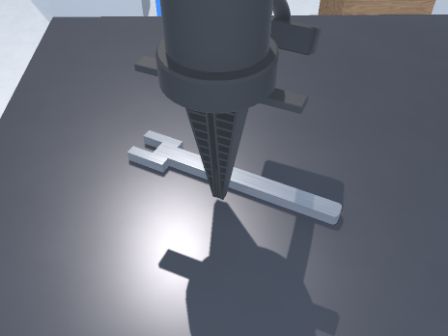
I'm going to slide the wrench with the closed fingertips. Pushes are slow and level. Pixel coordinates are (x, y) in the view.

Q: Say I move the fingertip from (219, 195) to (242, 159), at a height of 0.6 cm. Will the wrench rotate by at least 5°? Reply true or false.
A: true
